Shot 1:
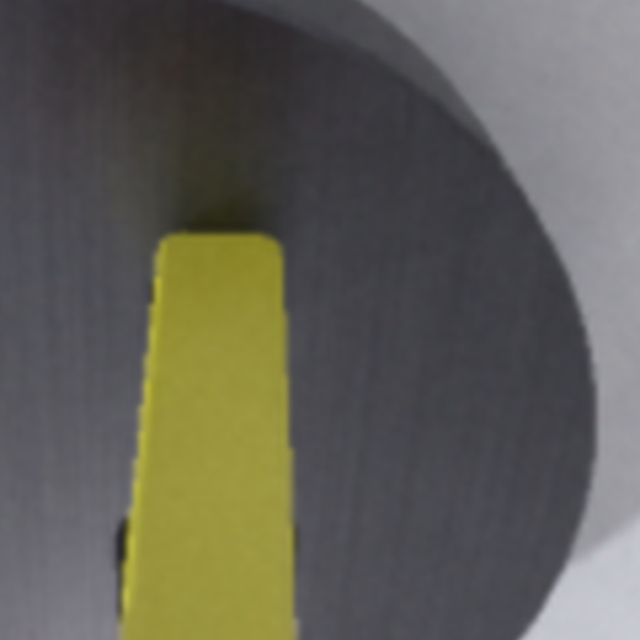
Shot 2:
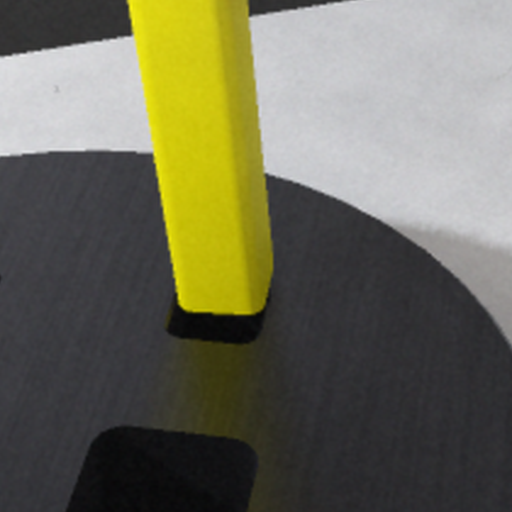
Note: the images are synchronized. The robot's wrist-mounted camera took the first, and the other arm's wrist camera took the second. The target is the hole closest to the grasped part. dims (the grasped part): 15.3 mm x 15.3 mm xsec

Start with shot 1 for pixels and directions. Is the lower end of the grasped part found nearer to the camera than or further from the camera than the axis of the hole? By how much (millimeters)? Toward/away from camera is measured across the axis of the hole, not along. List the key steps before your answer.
Shot 1: leading end at [219, 285], hole at [214, 323]
Shot 2: leading end at [226, 282], hole at [218, 309]
Let g be the gap along the axis, d the offset away from shot 1's camera, and s the offset to the right in shot 1
s ≈ 0.9 mm
In shot 1 it looks -4.8 mm out along the axis: 0.51 g + 0.86 d = -4.8
In shot 2 it looks 4.7 mm out along the axis: 0.77 g - 0.63 d - 0.08 s = 4.7
Solving: g = 1.1 mm, d = -6.2 mm
Answer: Nearer, 6.2 mm
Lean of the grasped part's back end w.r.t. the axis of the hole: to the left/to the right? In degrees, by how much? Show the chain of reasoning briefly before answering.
Leading end at [219, 285]
50 mm back along its center line: [209, 578]
If it were straight, that would be at [240, 544]
The difference has a component of 33.4 px to the left
At about 10.58 px/mm, that's 33.4 / 10.58 = 3.2 mm
Its back end leans asin(3.2 / 50) = 4° that way, so its leading end points to the right
Answer: Left, 4°
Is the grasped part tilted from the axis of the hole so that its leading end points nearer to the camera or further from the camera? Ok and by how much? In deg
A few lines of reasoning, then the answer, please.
If it were straight, the grasped part would be seen about 29° from end-on
It's seen about 34° from end-on
Its back end leans 34 - 29 = 5° further from the camera, so its leading end points nearer to the camera
Answer: Nearer, 5°
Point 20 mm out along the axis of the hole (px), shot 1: [221, 411]
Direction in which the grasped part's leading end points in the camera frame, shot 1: [0.05, -0.65, 0.76]
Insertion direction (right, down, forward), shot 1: [0.00, -0.58, 0.82]
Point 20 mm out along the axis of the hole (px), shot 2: [214, 215]
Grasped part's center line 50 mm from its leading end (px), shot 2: [194, 40]
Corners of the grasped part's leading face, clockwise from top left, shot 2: [192, 251], [276, 255], [262, 315], [175, 310]
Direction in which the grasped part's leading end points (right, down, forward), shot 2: [0.10, 0.68, 0.73]
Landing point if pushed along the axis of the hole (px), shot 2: [226, 287]
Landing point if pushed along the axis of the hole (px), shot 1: [218, 281]
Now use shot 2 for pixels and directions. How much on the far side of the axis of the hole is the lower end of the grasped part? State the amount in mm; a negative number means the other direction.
6.0
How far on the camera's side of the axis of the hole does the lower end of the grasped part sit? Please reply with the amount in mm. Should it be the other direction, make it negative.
-6.0
